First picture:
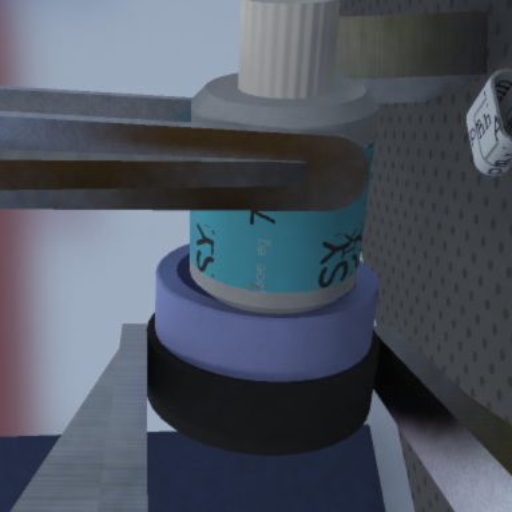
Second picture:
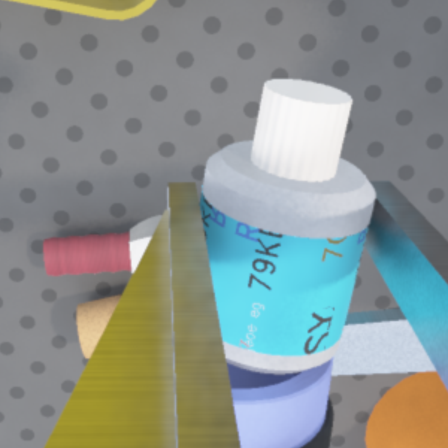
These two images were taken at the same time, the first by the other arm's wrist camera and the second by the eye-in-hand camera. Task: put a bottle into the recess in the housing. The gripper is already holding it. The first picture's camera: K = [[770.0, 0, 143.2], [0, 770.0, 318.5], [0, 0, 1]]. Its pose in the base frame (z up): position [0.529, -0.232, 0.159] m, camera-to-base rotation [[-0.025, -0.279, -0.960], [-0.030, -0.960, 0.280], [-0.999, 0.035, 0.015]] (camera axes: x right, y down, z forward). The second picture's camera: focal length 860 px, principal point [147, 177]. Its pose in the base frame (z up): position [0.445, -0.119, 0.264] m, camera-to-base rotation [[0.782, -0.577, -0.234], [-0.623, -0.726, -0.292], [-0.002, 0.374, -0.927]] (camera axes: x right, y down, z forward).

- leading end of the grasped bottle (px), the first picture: [271, 279]
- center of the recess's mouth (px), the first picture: [265, 271]
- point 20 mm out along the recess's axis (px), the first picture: [275, 154]
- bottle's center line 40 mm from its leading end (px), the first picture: [289, 18]
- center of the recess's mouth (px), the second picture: [221, 338]
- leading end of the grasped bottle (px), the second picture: [257, 334]
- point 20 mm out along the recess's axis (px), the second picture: [233, 229]
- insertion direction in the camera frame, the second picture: [-0.06, 0.94, 0.33]
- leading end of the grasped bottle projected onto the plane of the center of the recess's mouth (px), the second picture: [256, 340]
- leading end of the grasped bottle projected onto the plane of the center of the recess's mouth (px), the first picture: [271, 285]

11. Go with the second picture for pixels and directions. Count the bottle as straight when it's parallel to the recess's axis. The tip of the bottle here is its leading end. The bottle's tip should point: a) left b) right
b

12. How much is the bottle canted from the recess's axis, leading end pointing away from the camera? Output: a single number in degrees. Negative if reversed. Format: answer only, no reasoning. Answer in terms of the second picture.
1
